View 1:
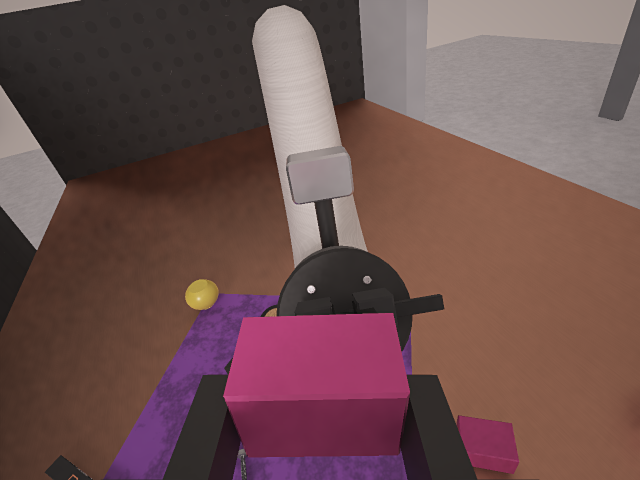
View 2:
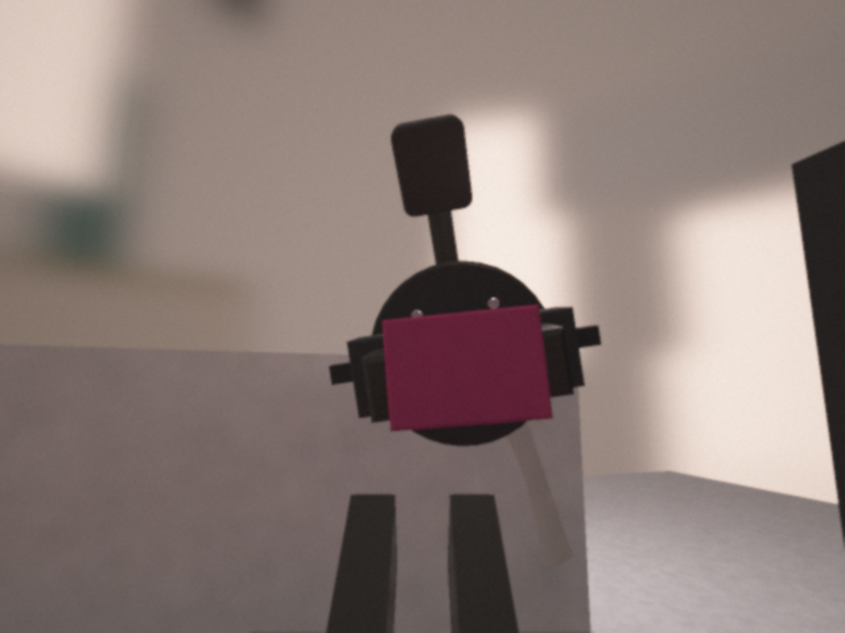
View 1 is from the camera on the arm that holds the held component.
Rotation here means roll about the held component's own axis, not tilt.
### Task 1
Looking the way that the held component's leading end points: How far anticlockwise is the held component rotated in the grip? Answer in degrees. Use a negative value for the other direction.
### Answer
+3
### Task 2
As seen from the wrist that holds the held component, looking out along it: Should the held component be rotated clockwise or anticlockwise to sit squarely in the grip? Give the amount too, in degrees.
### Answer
clockwise, 3°
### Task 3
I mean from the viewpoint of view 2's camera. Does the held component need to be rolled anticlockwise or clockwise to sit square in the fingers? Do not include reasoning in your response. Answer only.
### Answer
anticlockwise
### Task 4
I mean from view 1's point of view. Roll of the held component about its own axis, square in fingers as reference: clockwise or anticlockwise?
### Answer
anticlockwise
